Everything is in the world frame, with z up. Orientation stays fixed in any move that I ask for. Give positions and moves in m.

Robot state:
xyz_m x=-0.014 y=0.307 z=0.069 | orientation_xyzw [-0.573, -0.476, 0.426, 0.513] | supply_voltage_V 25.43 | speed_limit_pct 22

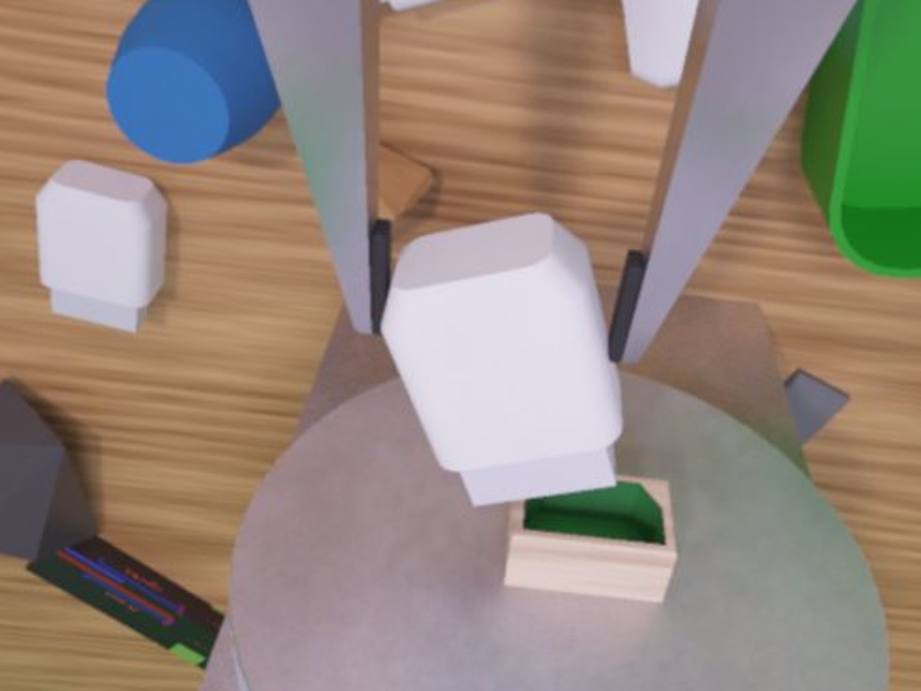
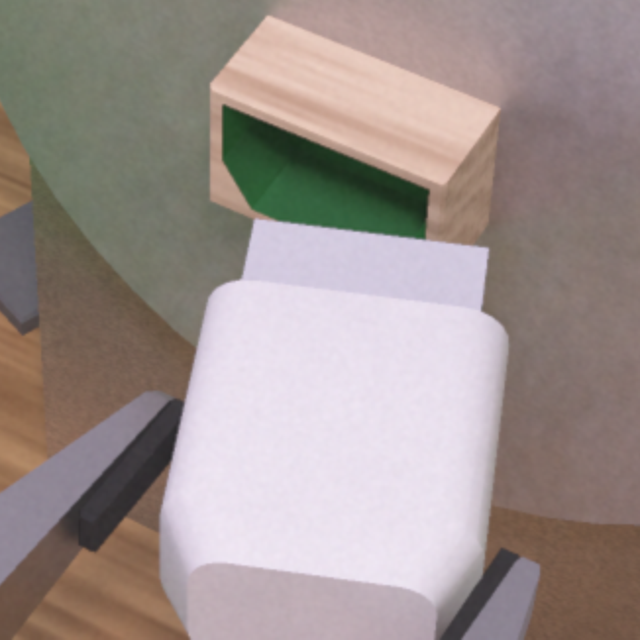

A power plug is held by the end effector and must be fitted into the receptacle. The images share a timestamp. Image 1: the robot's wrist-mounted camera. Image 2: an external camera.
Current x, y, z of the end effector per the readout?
x=-0.014 y=0.307 z=0.069
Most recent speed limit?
22%
